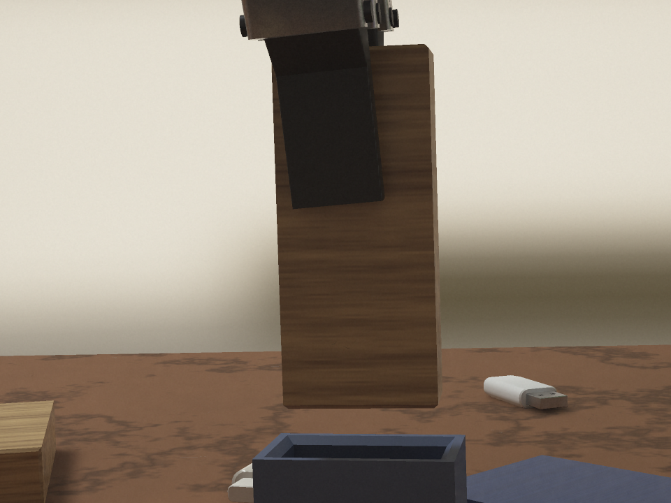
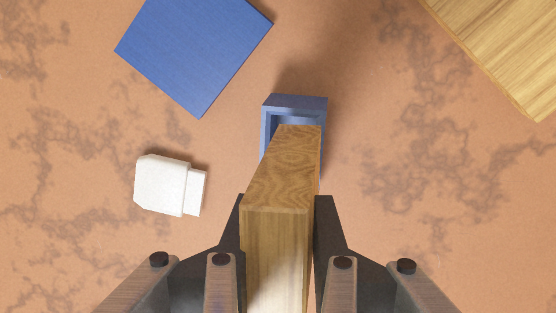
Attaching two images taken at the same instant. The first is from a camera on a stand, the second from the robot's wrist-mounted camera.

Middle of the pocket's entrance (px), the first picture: (362, 446)
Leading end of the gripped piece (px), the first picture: (364, 402)
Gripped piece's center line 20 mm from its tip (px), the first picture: (362, 317)
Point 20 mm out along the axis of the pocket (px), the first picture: (359, 363)
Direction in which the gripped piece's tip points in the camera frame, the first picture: [0.03, 1.00, 0.06]
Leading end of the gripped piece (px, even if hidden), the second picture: (299, 163)
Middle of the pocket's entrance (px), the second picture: (290, 157)
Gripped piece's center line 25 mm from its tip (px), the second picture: (293, 186)
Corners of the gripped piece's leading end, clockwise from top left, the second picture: (281, 125), (318, 127), (316, 200), (281, 198)
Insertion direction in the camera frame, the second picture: [0.13, -0.32, 0.94]
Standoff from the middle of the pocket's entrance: 11.7 mm
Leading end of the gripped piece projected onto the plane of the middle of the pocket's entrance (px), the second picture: (301, 155)
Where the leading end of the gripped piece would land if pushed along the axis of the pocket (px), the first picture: (366, 451)
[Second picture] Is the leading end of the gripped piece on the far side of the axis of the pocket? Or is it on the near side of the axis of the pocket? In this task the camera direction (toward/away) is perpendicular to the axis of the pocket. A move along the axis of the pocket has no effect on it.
Near side
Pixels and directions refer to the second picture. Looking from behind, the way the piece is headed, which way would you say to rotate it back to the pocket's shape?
Clockwise.
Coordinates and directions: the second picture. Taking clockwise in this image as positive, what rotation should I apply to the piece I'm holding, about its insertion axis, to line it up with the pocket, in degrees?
+3°
